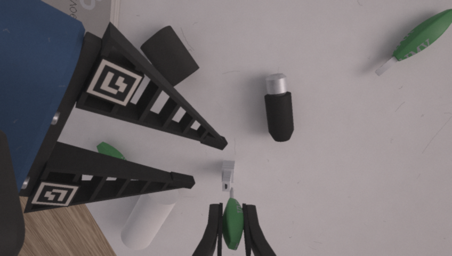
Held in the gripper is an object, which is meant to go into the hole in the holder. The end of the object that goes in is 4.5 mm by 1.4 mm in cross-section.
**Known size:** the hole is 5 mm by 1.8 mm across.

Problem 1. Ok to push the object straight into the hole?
No. Swing the object's rear end 4.9° left and 2.5° to the far side, pivoting on its tip. Turn it 16.5° counterclockwise, as seen from its rear end. Shift the object 4.3 mm left and 0.6 mm to the far side. Then push it straight in.
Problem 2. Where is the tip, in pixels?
(231, 189)
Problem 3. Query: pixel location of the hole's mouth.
(226, 186)
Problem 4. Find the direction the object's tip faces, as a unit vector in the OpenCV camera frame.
[0.00, -0.32, 0.95]
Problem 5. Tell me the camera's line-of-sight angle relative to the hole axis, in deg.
35.3°
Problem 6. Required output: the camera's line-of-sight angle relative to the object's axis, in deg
33.8°
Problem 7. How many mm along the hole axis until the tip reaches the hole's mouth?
3.6 mm
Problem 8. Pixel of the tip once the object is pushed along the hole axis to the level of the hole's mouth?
(231, 186)
